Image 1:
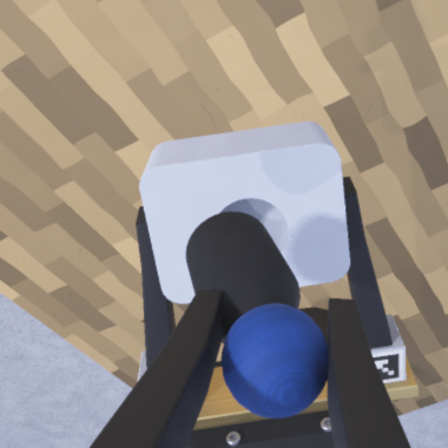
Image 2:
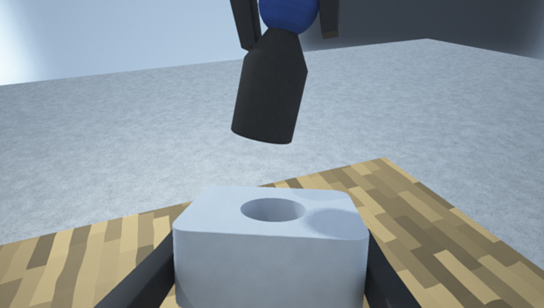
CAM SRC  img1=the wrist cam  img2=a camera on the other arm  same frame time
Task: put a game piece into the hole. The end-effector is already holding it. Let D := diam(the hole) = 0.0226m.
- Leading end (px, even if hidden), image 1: x=228, y=250
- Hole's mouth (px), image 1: x=250, y=233
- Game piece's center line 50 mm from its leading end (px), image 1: x=284, y=381
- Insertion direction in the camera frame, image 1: [-0.06, -0.32, 0.94]
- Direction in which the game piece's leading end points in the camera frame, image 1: [-0.25, -0.31, 0.92]
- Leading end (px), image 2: x=261, y=136
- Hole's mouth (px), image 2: x=273, y=208
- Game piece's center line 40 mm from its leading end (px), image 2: x=286, y=17
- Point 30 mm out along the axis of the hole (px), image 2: x=275, y=120
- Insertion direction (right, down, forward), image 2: [-0.02, 0.98, 0.19]
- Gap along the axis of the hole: 0.0238 m
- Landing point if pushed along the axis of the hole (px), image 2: x=260, y=200
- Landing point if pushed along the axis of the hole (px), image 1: x=228, y=212

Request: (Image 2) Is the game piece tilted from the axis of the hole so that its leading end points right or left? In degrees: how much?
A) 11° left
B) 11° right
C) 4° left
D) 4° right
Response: A

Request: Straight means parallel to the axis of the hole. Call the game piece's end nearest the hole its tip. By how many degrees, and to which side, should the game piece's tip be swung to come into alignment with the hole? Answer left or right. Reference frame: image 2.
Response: 11 degrees, right

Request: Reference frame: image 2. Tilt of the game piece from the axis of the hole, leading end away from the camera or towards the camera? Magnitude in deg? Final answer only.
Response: Away, 2°

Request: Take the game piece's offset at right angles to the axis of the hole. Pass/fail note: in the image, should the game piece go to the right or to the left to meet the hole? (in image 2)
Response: To the right

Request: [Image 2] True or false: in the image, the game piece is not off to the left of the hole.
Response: False

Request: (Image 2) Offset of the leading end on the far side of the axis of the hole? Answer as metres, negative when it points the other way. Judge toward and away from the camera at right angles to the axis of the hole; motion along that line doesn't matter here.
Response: 0.0081

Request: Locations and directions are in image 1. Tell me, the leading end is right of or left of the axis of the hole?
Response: Left
